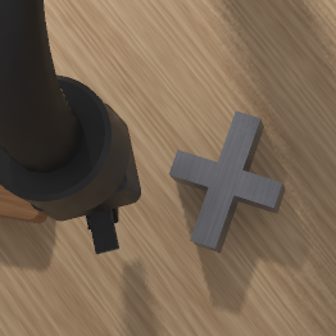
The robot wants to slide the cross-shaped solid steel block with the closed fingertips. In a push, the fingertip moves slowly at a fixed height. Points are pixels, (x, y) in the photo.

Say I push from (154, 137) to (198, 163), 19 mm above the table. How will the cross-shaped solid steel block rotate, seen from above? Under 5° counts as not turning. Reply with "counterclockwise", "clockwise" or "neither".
neither

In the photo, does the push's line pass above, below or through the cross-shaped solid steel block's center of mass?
Through it

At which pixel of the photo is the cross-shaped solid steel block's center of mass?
(228, 182)

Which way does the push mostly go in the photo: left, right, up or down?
right
